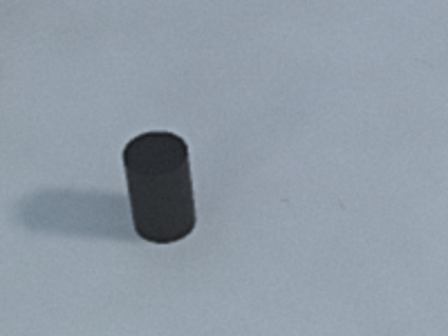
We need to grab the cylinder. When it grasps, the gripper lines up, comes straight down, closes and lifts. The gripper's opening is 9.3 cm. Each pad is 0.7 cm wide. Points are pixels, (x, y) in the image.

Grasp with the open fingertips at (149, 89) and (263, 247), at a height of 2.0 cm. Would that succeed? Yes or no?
No
